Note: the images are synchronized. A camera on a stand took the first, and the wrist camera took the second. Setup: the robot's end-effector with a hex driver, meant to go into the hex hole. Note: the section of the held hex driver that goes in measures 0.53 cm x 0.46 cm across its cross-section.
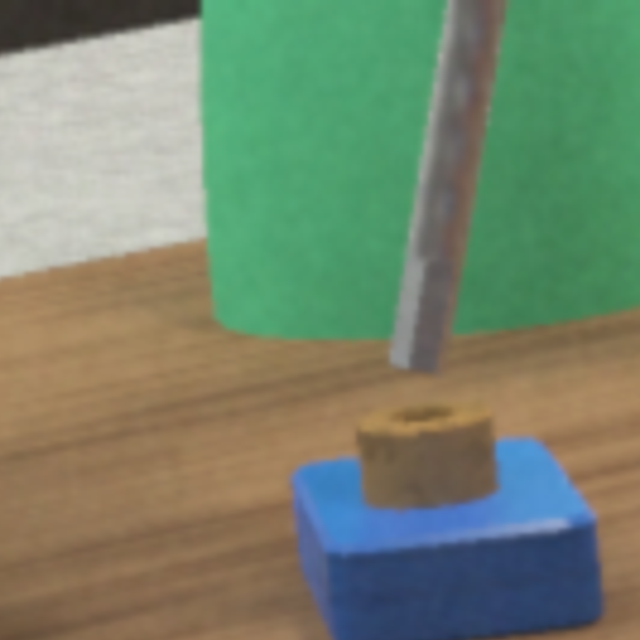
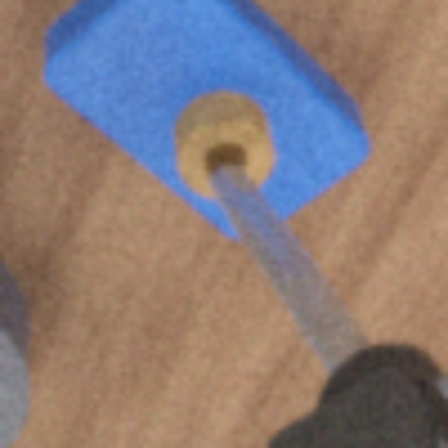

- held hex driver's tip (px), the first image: [416, 372]
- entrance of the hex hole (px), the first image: [423, 414]
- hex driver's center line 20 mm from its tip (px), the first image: [453, 148]
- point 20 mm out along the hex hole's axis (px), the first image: [400, 191]
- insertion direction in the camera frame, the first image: [0.09, 0.94, 0.33]
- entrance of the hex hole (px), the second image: [226, 162]
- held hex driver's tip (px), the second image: [228, 181]
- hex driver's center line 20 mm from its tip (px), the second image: [274, 247]
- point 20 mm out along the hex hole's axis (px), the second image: [243, 262]
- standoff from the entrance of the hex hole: 4 mm
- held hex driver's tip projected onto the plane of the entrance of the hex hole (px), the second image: [225, 163]
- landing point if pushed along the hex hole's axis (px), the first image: [420, 415]

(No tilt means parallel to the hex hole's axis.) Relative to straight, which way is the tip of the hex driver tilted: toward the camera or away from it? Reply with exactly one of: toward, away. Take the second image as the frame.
away

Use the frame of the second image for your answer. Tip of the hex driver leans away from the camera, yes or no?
Yes

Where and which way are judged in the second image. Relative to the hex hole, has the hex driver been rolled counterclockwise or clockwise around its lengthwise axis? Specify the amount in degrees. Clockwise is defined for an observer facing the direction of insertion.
Unclear from this view: somewhere between 12° clockwise and 20° counterclockwise. A closer look or another angle would help.

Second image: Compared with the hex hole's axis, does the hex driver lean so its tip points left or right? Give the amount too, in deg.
left, 11°

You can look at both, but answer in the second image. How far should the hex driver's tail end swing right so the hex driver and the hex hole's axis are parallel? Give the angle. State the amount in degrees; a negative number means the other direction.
-11

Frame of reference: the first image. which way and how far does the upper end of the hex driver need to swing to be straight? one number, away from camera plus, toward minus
-6°
